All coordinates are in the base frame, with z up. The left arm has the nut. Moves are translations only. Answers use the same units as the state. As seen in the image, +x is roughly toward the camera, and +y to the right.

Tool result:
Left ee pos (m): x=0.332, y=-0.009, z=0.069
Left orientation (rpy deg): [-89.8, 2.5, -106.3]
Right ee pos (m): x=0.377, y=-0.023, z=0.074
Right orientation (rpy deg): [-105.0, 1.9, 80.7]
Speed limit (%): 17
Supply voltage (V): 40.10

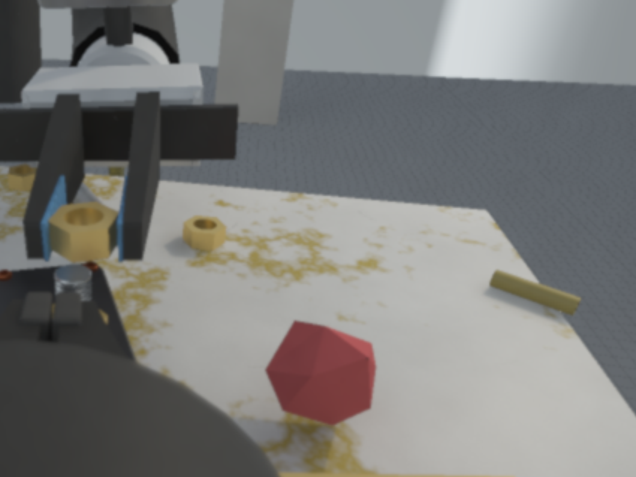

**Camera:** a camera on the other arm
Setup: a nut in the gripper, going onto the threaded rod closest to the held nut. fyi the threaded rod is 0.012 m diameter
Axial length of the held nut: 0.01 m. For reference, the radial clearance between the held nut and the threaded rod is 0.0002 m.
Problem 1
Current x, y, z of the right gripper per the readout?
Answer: x=0.377, y=-0.023, z=0.074
